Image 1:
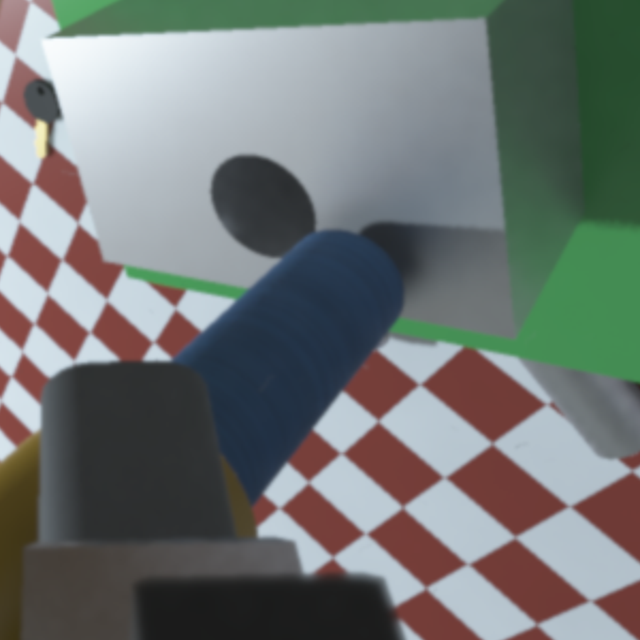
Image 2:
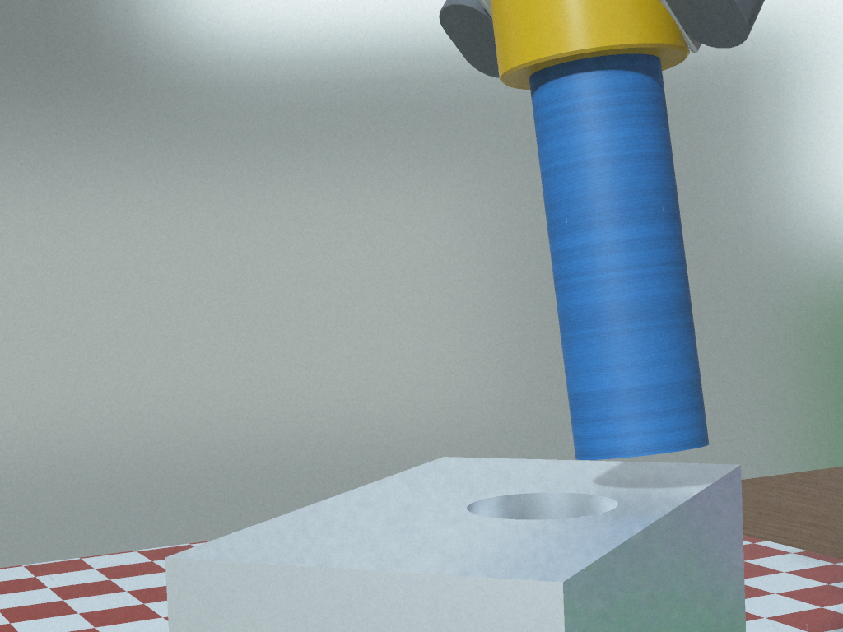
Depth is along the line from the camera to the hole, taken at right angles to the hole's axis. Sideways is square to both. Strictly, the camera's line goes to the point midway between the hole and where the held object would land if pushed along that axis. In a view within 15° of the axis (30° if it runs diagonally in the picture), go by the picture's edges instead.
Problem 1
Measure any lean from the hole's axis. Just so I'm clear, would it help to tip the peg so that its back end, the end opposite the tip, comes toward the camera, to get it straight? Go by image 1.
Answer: No
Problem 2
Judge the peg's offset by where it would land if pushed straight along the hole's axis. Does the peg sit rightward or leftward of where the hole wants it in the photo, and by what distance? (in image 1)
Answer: Rightward, 20 mm
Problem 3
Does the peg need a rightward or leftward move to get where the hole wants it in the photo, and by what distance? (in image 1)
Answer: Leftward, 20 mm
